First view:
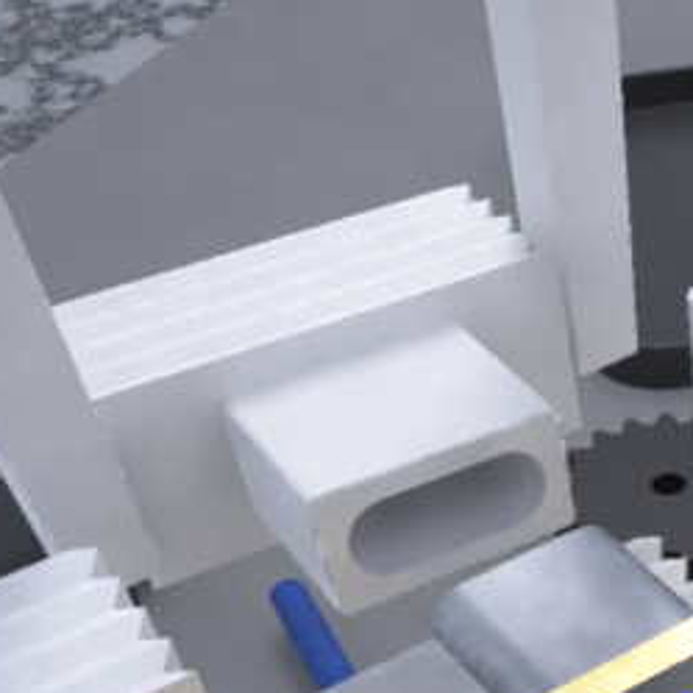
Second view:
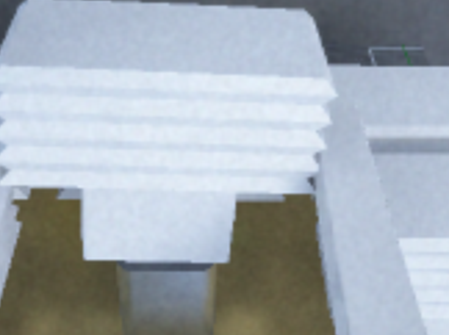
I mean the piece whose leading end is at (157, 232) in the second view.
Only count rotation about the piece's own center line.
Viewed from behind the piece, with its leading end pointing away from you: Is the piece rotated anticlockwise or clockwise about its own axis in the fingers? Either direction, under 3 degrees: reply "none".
none
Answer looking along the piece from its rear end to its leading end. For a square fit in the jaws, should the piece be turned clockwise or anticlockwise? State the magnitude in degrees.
Clockwise, 2 degrees
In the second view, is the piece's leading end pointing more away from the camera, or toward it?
Away
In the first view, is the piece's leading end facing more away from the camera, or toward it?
Toward
